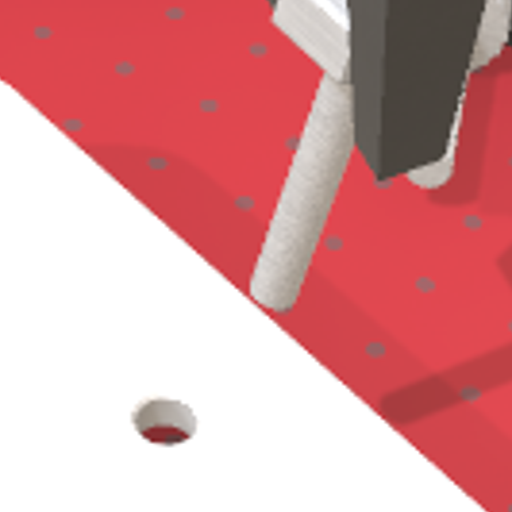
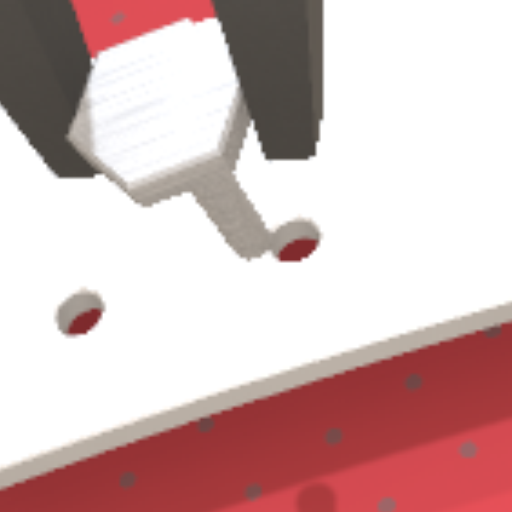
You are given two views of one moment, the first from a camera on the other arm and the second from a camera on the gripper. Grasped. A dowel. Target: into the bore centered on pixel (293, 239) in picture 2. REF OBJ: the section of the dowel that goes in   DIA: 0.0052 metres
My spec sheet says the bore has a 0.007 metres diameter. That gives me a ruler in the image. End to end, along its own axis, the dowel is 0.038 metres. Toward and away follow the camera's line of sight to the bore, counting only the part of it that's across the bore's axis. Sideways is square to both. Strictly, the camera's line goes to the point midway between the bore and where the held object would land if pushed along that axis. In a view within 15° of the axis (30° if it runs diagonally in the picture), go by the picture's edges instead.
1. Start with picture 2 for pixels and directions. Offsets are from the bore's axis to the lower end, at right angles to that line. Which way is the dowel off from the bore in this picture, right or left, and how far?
Left, 5.0 mm
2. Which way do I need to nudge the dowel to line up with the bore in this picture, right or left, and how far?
Right, 5.0 mm
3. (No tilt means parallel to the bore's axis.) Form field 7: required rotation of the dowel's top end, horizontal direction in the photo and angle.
Right, 5°
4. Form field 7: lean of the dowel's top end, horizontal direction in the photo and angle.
Left, 5°
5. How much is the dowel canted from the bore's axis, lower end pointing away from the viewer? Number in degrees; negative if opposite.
11
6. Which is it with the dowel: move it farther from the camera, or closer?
Move it farther from the camera, 9.9 mm.
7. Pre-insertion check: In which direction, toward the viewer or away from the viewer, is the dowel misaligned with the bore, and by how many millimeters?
Toward the viewer, 9.9 mm
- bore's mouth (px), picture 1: [166, 418]
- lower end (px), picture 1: [272, 292]
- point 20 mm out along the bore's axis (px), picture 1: [176, 287]
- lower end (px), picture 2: [251, 241]
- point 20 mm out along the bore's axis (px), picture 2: [260, 150]
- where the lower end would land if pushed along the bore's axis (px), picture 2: [280, 309]
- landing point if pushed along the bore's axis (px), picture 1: [259, 397]
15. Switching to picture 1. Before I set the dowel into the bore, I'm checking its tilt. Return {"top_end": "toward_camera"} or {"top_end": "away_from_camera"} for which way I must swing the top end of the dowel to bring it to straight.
{"top_end": "toward_camera"}
